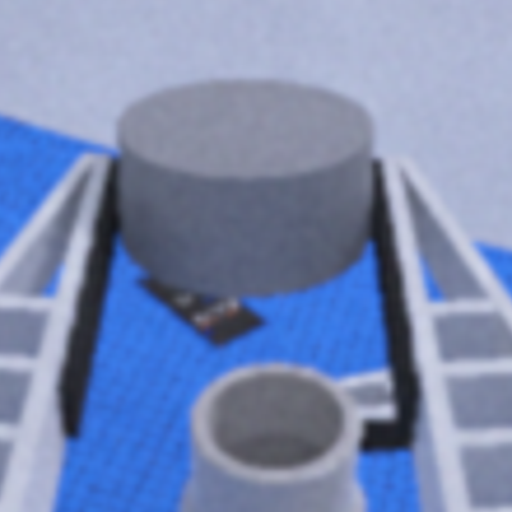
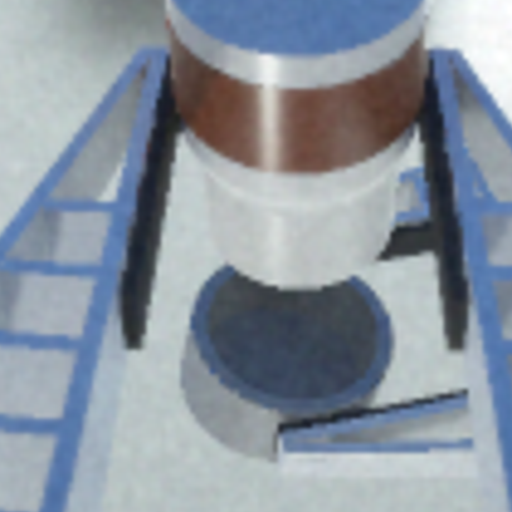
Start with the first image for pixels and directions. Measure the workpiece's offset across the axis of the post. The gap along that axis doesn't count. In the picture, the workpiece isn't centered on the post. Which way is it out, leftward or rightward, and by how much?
Leftward, 3.9 mm
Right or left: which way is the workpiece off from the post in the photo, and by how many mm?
Left, 3.9 mm
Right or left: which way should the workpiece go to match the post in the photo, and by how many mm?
Right, 3.9 mm
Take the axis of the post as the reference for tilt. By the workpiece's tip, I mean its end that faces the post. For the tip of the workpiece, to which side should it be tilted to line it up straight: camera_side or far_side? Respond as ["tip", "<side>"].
["tip", "far_side"]
